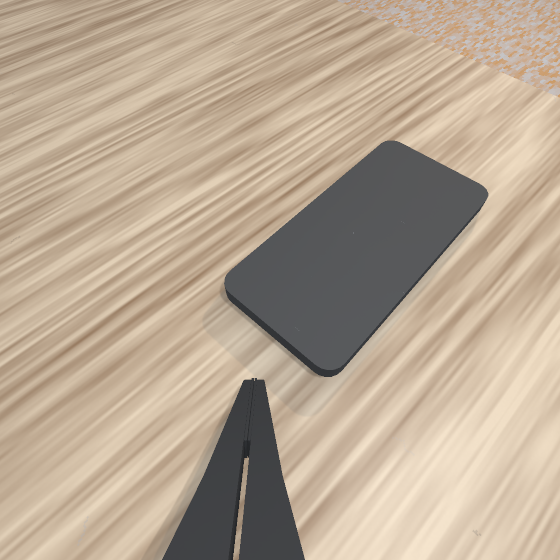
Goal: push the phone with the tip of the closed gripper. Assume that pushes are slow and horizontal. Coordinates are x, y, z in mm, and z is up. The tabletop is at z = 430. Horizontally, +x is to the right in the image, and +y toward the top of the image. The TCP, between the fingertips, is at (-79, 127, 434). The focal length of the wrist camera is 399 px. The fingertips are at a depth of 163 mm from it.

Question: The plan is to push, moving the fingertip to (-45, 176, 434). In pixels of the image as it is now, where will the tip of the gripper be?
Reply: (330, 284)

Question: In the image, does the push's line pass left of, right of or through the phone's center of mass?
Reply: Through it

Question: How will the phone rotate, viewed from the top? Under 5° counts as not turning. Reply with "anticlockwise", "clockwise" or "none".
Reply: none

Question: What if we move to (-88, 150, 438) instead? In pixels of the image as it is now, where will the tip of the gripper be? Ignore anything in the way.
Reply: (236, 331)

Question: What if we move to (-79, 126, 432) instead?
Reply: (254, 391)

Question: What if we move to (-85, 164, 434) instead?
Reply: (244, 306)
